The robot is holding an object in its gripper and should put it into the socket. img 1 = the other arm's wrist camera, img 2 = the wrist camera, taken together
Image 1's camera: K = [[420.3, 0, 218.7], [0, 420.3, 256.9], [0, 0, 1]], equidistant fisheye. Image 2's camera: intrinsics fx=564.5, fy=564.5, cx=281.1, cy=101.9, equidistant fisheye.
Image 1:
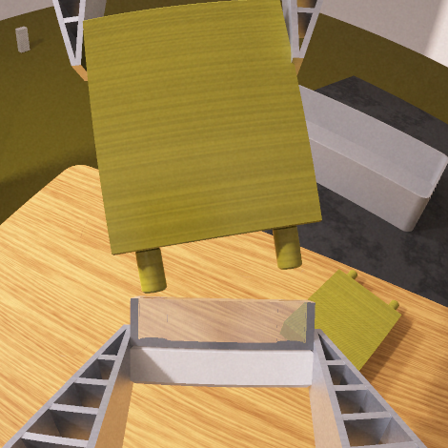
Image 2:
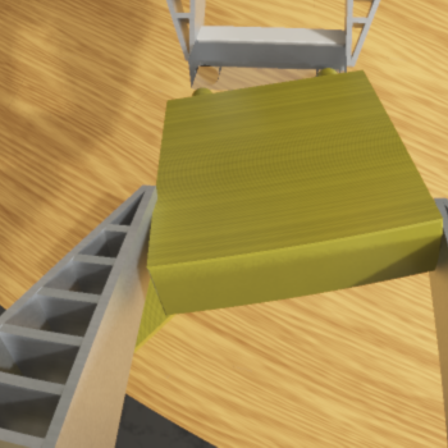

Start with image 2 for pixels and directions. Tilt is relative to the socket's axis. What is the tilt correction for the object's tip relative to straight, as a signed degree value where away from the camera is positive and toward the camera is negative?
-9°

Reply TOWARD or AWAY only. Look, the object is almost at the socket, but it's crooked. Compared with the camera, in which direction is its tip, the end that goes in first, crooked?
AWAY

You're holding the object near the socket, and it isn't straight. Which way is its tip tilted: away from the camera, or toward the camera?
away

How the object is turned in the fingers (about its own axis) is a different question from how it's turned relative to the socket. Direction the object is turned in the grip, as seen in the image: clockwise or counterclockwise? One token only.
counterclockwise

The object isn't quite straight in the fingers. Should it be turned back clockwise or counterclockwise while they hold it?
It should be turned back clockwise, 8 degrees.

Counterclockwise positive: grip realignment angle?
-8°

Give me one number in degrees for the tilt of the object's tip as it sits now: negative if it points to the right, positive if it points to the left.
+9°

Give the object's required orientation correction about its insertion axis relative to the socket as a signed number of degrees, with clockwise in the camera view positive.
6°
